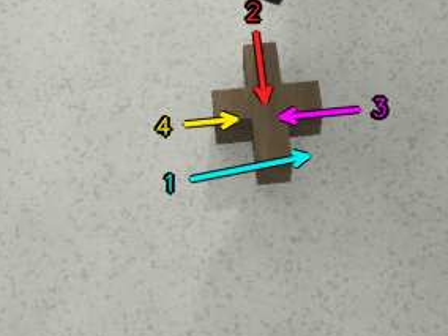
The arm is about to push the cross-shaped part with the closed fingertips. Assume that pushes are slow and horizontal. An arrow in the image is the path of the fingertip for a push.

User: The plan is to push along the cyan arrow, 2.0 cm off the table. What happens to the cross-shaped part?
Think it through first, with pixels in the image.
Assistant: The push goes from (191, 179) to (306, 156).
In the image, it goes mostly right.
The center of mass is at (266, 112).
The push's line passes below the center of mass.
Pushing right, below the center of mass, turns it counterclockwise.
Answer: It slides, and turns counterclockwise by about 40° (seen from above).
